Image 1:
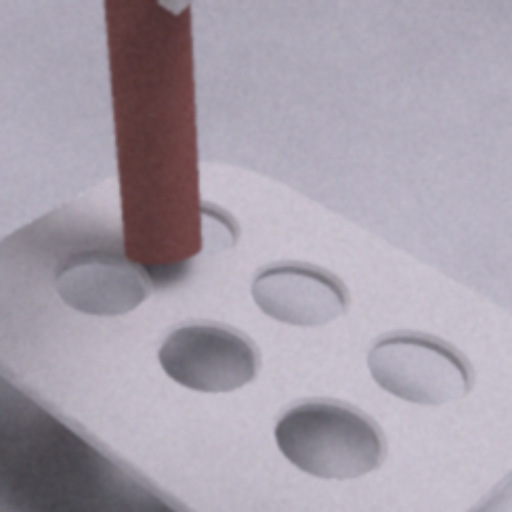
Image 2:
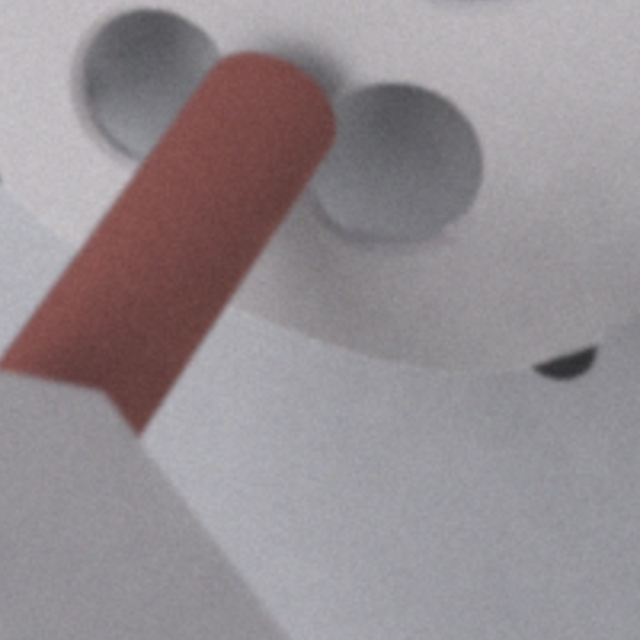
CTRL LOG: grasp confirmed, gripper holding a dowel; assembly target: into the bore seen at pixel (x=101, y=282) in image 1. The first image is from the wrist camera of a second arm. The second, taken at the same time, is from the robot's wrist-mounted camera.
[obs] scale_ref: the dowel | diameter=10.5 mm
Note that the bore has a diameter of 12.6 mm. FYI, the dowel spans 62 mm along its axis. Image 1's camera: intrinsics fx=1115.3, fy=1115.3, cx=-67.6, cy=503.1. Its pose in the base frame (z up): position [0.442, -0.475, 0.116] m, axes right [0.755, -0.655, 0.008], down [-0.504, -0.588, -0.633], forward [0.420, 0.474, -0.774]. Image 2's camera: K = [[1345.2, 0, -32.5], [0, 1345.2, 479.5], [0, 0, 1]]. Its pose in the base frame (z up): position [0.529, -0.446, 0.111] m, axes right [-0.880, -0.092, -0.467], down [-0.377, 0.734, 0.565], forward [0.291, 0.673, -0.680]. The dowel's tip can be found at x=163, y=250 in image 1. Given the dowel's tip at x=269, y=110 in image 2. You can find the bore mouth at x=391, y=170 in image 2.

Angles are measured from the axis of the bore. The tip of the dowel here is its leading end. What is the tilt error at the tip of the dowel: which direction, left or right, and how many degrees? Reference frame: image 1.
Right, 14°
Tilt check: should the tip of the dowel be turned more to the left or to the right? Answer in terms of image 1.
left
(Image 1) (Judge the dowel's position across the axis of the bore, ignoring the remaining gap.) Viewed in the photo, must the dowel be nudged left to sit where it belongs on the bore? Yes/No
Yes
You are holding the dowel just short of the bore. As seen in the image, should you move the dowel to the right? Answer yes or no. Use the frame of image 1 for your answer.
No
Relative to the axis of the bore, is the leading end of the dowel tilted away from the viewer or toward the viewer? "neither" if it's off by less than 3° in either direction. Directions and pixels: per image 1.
Toward
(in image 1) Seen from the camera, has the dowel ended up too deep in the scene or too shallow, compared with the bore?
Too deep
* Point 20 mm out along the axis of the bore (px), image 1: x=121, y=154
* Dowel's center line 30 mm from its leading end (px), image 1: x=148, y=19
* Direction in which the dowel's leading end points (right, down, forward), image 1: [0.17, 0.84, 0.51]
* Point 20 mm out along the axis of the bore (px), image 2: x=310, y=300
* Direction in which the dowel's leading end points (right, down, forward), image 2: [0.54, -0.76, 0.36]
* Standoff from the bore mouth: 2 mm
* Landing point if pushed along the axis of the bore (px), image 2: x=278, y=99
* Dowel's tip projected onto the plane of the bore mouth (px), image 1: x=160, y=262
